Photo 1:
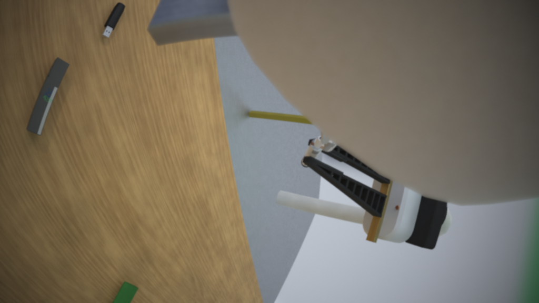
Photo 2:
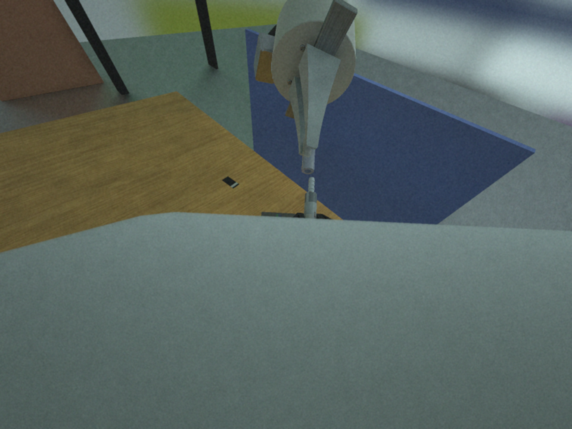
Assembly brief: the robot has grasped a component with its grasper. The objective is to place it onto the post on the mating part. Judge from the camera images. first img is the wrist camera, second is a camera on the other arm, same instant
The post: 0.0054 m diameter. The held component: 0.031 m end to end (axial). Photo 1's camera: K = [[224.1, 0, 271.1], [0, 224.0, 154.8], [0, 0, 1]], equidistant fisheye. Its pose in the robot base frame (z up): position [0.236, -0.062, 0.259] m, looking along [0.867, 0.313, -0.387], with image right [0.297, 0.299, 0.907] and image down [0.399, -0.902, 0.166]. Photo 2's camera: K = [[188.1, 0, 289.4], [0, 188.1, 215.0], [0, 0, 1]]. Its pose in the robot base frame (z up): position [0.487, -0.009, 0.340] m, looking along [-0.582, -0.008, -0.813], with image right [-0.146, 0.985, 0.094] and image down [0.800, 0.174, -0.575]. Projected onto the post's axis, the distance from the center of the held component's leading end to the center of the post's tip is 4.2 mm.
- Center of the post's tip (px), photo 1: (321, 138)
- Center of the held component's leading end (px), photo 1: (326, 144)
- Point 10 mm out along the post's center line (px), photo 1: (324, 133)
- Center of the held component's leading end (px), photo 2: (307, 171)
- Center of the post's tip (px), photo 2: (311, 178)
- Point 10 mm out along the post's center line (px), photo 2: (312, 167)
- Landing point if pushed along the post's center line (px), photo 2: (307, 175)
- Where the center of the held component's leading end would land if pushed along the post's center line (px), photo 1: (325, 145)

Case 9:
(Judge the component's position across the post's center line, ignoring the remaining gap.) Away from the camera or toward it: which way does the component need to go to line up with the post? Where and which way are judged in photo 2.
away

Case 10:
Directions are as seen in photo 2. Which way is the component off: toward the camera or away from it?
Toward the camera, 4 mm.

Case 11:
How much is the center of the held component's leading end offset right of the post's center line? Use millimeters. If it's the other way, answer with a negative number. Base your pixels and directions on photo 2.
-4

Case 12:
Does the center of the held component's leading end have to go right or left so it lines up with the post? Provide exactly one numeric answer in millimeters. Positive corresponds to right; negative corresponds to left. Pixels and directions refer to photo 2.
4

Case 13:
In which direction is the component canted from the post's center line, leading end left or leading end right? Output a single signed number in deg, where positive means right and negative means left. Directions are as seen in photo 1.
0
